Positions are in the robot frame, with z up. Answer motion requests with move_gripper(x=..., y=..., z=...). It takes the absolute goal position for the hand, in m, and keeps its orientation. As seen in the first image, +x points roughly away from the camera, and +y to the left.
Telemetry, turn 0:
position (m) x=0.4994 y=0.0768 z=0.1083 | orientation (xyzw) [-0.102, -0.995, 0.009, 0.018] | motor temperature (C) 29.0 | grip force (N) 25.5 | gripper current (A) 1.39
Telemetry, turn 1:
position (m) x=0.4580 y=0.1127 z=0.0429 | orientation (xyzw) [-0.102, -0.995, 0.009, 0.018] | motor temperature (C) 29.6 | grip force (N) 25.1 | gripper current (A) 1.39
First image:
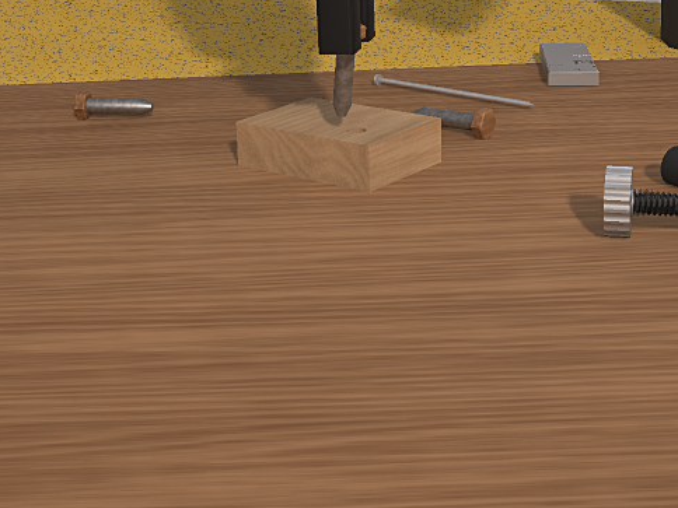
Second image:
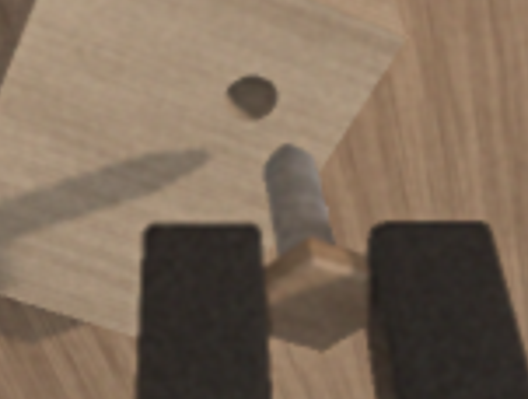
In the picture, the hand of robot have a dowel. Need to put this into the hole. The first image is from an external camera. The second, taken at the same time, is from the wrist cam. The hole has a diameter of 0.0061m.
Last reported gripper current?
1.39 A
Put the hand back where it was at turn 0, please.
move_gripper(x=0.4994, y=0.0768, z=0.1083)
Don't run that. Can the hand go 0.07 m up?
move_gripper(x=0.4580, y=0.1127, z=0.1129)
